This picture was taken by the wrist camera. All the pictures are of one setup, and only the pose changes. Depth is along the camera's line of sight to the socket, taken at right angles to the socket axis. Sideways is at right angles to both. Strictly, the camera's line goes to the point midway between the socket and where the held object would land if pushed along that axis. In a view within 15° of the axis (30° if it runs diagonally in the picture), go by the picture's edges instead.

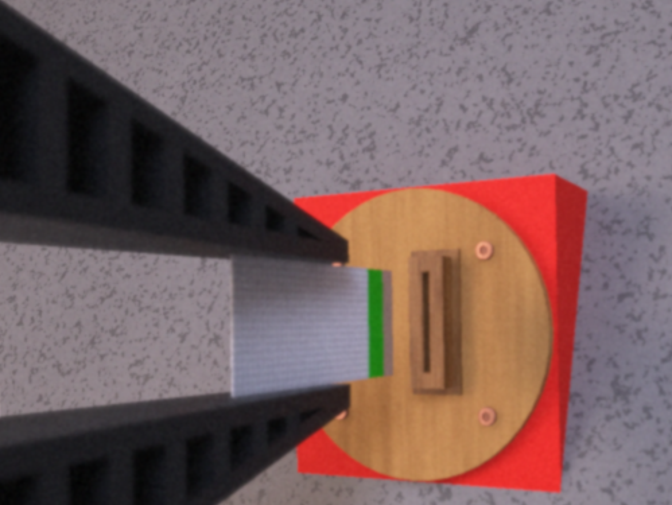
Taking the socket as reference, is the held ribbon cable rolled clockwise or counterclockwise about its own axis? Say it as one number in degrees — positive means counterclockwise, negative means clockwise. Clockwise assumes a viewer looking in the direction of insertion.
0

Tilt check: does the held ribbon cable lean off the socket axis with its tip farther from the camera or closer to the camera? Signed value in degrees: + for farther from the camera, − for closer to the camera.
0

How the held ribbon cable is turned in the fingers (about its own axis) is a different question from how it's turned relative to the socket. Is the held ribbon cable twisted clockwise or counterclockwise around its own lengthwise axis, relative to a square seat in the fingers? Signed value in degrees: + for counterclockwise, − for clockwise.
0
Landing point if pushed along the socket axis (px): (425, 322)
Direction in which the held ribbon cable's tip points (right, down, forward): [0.40, 0.01, 0.91]
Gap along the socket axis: 16.2 mm

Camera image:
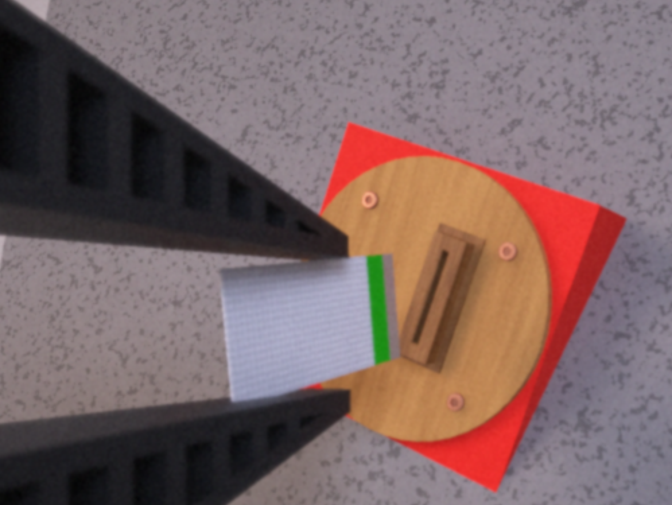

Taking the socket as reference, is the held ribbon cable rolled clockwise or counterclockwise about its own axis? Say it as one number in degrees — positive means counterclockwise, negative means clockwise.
22

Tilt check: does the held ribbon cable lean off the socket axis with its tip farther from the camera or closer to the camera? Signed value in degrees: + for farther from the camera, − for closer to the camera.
-2

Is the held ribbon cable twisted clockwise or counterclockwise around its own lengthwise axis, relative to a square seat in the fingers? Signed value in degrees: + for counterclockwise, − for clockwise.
0
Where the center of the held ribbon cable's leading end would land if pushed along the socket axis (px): (437, 306)
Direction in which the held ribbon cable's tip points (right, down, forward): [0.44, -0.11, 0.89]
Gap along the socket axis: 20.7 mm

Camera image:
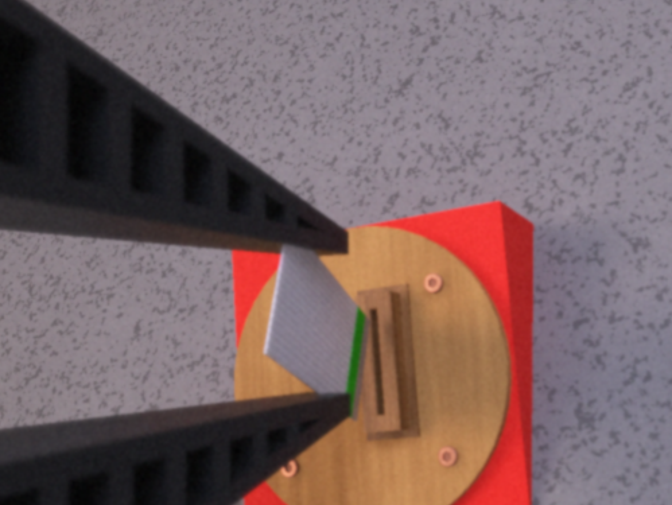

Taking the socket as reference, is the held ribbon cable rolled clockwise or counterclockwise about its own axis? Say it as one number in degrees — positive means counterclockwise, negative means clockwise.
-6

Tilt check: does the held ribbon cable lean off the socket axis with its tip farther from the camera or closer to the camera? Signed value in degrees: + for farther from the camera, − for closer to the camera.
12

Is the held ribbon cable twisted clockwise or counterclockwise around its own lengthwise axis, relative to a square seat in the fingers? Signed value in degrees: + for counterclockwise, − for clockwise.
-3
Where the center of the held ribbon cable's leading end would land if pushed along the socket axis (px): (374, 370)
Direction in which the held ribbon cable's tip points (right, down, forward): [0.13, 0.35, 0.93]
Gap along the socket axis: 5.8 mm

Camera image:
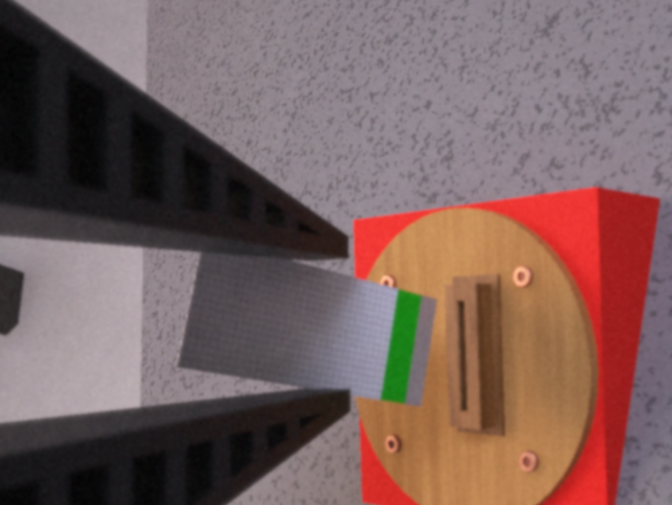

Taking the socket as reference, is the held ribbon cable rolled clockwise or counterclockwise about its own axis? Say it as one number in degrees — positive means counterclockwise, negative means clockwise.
0

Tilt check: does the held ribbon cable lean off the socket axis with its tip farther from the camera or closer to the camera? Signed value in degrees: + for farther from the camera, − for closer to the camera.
-10

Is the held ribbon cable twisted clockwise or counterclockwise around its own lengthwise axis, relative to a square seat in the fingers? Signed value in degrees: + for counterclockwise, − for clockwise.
1
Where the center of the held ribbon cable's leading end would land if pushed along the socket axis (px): (458, 349)
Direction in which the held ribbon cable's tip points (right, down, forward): [0.77, 0.21, 0.61]
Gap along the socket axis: 9.5 mm

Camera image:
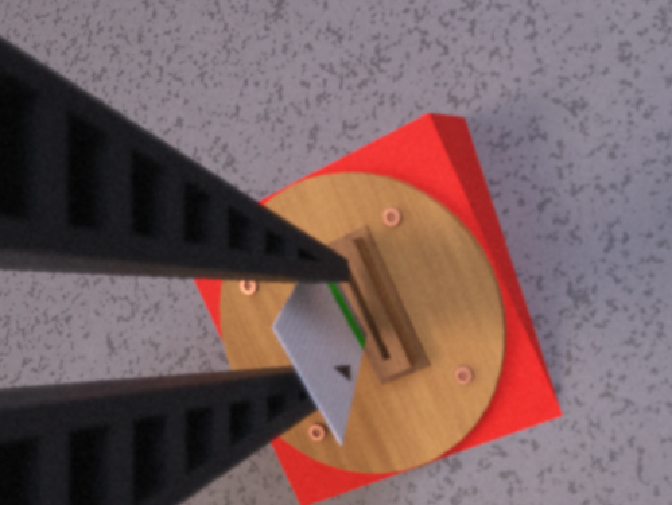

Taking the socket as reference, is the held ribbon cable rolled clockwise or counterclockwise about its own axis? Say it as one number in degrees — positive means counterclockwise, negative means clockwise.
-2

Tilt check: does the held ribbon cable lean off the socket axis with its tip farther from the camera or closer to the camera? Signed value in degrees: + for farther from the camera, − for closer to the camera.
14

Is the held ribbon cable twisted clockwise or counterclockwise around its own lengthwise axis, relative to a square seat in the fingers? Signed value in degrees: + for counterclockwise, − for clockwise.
24
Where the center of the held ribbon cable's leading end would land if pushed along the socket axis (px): (350, 287)
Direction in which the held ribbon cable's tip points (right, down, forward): [-0.06, -0.32, 0.95]
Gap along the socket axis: 4.2 mm

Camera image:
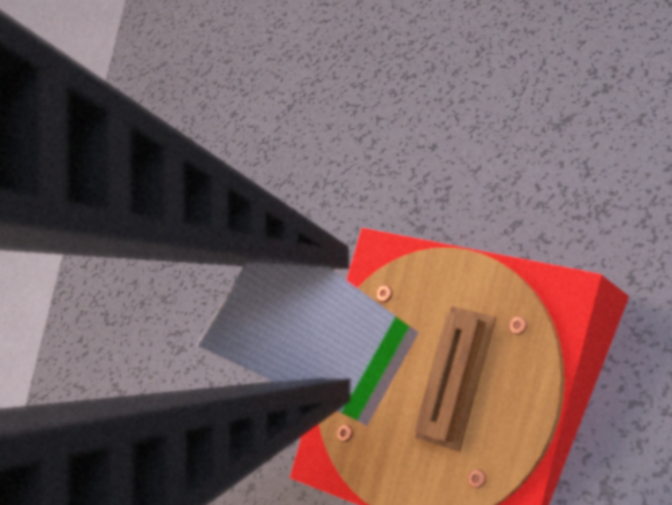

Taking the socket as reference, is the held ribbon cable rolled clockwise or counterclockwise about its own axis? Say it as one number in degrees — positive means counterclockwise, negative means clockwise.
-9

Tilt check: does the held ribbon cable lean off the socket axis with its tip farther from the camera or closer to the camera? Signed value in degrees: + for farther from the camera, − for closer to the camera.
-3

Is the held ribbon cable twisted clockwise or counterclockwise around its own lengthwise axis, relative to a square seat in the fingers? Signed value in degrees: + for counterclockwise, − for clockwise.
-22
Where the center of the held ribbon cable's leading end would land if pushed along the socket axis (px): (453, 390)
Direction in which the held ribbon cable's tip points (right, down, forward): [0.42, 0.38, 0.82]
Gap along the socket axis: 29.4 mm

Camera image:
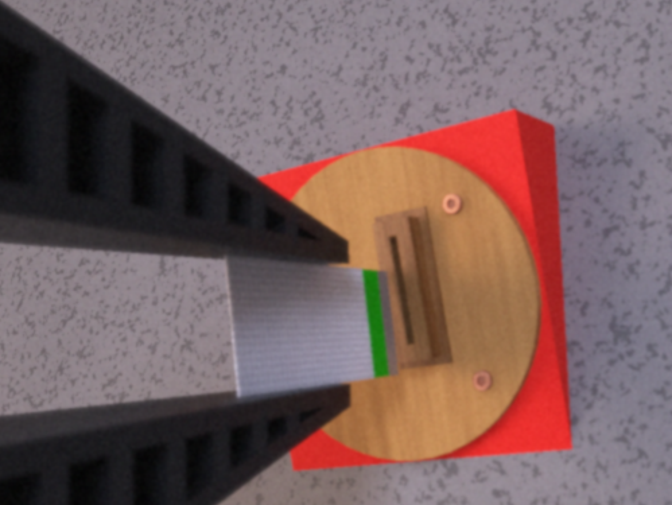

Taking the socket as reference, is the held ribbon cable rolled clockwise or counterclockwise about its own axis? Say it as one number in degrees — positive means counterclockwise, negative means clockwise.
0

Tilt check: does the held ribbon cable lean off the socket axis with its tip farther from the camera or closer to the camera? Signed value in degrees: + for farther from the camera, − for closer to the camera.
0

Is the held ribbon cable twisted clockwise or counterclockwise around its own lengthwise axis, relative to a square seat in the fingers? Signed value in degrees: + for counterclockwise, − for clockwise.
7
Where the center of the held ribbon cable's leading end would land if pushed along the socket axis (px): (395, 322)
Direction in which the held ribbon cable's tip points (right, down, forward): [0.40, 0.01, 0.91]
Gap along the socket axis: 1.9 mm

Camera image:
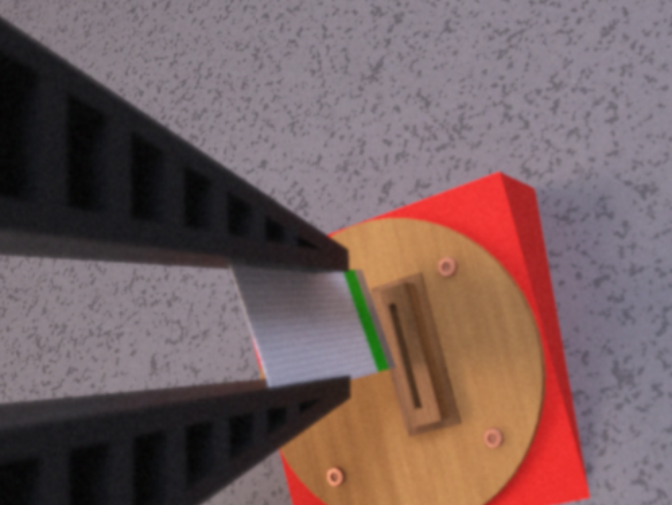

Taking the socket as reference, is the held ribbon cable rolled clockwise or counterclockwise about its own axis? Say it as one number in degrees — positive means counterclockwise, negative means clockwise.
4

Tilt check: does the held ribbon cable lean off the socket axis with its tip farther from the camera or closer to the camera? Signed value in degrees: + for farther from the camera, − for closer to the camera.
5

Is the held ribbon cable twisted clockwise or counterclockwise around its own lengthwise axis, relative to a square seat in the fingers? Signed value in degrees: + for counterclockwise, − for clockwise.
19
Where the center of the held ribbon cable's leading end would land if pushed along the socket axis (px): (383, 318)
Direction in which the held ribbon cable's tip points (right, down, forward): [0.27, -0.03, 0.96]
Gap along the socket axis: 2.9 mm
